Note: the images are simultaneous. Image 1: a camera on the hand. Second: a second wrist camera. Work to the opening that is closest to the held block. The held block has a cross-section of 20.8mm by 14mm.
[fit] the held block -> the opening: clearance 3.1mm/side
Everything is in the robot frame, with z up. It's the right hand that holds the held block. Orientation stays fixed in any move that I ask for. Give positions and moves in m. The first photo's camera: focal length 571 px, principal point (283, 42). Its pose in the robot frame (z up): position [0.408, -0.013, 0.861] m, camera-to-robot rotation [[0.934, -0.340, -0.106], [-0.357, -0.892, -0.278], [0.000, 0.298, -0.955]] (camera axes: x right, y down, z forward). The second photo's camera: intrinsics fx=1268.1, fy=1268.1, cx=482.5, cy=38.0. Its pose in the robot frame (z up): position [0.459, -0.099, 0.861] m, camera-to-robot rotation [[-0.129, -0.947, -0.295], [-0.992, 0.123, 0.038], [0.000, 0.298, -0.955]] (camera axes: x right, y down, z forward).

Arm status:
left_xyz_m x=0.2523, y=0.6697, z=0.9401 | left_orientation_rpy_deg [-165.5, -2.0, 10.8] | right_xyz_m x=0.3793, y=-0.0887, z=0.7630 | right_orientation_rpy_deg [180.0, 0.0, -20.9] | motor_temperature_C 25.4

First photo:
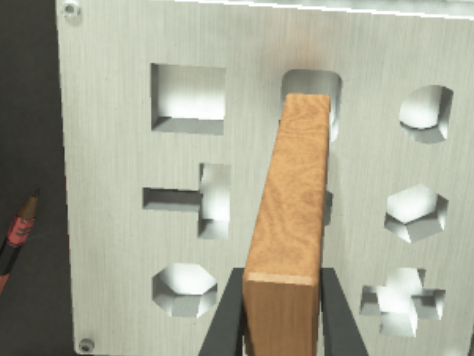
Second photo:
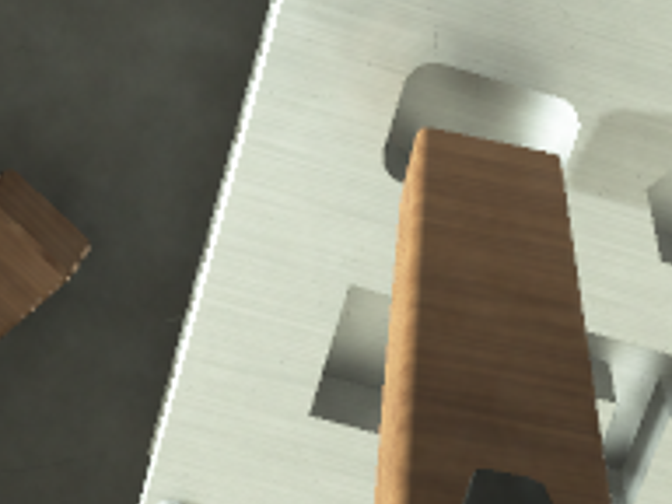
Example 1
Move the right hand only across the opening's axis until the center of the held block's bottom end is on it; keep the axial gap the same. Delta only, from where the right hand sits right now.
x=0.0012, y=-0.0001, z=0.0000
